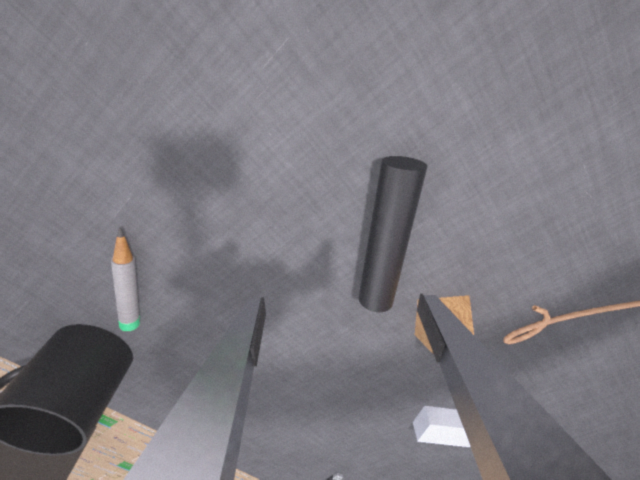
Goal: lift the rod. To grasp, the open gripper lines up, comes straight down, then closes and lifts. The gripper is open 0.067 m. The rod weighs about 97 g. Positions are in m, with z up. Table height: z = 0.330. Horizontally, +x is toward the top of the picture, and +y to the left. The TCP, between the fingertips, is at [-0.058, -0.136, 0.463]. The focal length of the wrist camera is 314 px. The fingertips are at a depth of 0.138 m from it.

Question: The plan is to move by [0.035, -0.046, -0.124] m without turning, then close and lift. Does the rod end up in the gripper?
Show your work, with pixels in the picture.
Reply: Open fingertips: [347, 146] and [441, 144]
Their height above the table: 0.009 m
Way in: clear.
Between the pads: nothing. They close 0.004 m to the side of it.
Answer: No
